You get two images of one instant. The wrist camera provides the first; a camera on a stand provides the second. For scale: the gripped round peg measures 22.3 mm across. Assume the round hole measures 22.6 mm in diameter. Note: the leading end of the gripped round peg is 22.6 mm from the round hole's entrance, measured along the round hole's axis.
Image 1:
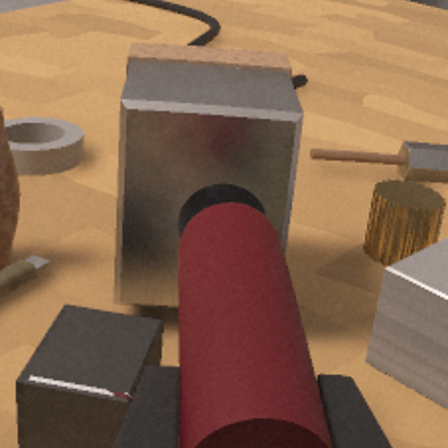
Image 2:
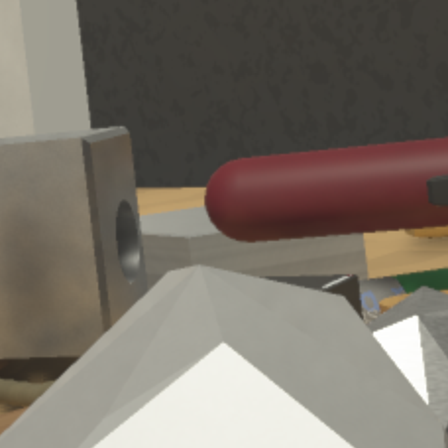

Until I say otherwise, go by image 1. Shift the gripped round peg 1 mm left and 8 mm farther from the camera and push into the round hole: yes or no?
Yes. It's already straight, so go ahead.
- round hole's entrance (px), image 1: [222, 225]
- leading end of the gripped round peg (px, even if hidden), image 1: [227, 233]
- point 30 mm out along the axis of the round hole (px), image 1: [226, 283]
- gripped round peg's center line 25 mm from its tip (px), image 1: [234, 286]
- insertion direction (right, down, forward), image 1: [0.09, -0.57, 0.82]
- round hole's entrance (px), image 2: [127, 241]
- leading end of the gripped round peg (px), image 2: [206, 204]
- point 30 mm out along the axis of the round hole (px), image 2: [237, 233]
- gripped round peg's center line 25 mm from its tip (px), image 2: [301, 195]
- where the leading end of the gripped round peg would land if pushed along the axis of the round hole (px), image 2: [123, 210]
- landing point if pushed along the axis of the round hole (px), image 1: [224, 194]

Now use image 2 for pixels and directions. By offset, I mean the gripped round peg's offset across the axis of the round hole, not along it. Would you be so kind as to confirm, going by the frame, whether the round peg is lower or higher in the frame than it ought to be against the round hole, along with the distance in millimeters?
Higher, 8 mm

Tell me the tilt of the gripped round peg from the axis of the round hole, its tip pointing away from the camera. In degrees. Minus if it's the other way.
-1

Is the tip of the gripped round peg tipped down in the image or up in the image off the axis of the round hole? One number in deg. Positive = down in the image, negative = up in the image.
1
